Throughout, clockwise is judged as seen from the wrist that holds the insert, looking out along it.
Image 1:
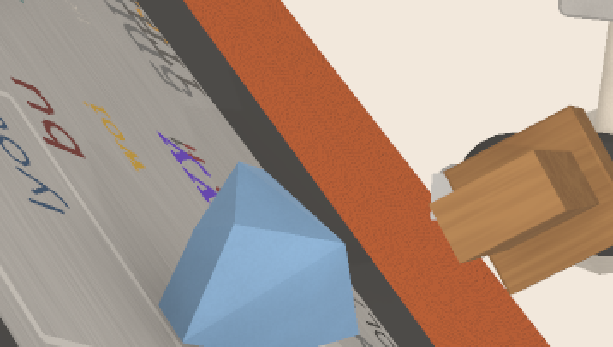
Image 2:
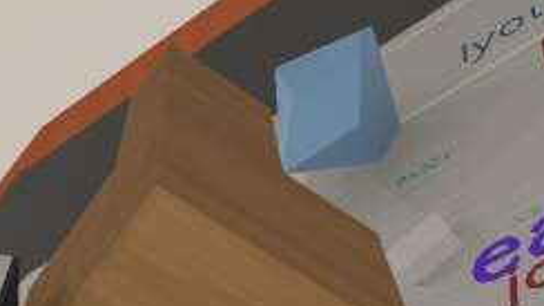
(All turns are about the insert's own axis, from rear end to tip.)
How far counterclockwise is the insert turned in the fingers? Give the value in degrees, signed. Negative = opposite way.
-29.7
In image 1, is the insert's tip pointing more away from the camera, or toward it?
Toward
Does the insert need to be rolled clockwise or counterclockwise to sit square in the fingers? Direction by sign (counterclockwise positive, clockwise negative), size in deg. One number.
29.7
